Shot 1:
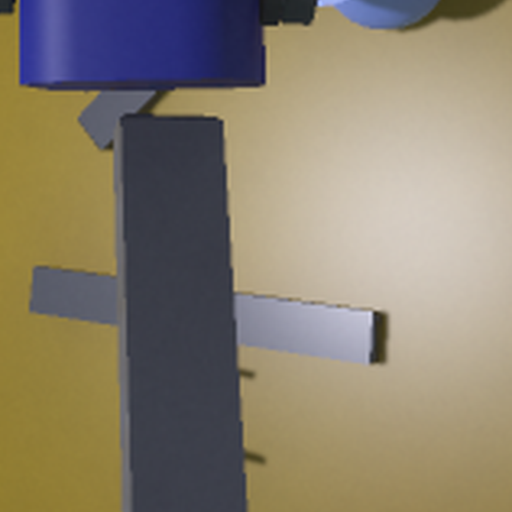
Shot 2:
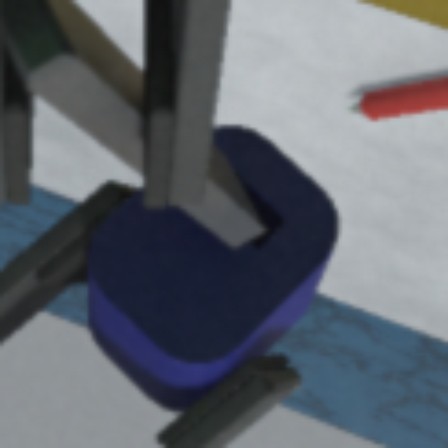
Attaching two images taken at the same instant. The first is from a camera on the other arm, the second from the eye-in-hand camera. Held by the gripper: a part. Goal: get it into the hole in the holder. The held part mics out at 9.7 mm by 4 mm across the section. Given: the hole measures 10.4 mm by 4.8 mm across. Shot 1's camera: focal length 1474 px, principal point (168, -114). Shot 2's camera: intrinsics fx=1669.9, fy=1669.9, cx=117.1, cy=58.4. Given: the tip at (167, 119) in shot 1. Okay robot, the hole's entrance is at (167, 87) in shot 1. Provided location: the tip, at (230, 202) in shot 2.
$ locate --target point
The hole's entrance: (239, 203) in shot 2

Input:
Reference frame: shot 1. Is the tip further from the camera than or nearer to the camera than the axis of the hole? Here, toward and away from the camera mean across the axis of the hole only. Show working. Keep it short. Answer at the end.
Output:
Shot 1: tip at (167, 119), hole at (167, 87)
Shot 2: tip at (230, 202), hole at (239, 203)
Let g be the gap along the axis, d the offset away from shot 1's camera, and s the offset to the right in shot 1
s ≈ 0.0 mm
In shot 1 it looks 3.0 mm out along the axis: 1.0 g + 0.03 d = 3.0
In shot 2 it looks -0.2 mm out along the axis: 0.36 g + 0.75 d + 0.56 s = -0.2
Solving: g = 3.1 mm, d = -1.7 mm
Answer: nearer

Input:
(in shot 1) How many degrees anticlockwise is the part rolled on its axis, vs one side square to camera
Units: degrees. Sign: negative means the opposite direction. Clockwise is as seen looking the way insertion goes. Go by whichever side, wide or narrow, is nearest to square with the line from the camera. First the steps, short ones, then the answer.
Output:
Across its tip, its midline runs from (123, 118) to (210, 121)
Square to the camera, that would run from (122, 121) to (212, 117)
So it's rolled about 13° clockwise
Answer: -13

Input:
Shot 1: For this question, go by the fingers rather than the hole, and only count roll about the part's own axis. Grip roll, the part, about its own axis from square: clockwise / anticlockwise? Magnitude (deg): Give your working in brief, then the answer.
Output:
Across its tip, its midline runs from (123, 118) to (210, 121)
Square in the fingers, that would run from (132, 111) to (201, 127)
So it's rolled about 28° anticlockwise
Answer: anticlockwise, 28°

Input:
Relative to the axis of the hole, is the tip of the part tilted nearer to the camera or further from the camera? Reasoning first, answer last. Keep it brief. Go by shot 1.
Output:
If it were straight, the part would be seen about 89° from end-on
It's seen about 71° from end-on
Its tail end leans 89 - 71 = 18° nearer to the camera, so its tip points further from the camera
Answer: further

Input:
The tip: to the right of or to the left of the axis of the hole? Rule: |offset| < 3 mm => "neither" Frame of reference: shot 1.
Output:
neither

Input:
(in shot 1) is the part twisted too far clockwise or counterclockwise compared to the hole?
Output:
clockwise

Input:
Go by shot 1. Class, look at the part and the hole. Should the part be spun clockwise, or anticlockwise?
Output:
anticlockwise

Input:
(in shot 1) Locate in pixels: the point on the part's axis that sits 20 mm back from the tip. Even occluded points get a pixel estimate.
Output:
(177, 338)

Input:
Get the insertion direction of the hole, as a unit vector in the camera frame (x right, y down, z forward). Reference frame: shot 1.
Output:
[-0.02, -0.99, 0.17]

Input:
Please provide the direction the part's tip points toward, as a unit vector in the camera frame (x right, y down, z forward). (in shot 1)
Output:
[-0.04, -0.88, 0.47]

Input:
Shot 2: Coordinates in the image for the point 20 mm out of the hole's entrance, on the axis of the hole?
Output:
(256, 136)

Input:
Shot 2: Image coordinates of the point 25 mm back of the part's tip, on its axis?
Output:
(185, 161)

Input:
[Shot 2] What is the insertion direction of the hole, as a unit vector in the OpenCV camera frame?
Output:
[-0.02, 0.43, 0.90]

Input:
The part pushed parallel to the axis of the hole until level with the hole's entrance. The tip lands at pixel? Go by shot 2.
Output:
(228, 212)

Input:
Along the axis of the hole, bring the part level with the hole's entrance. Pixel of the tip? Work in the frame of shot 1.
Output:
(166, 86)
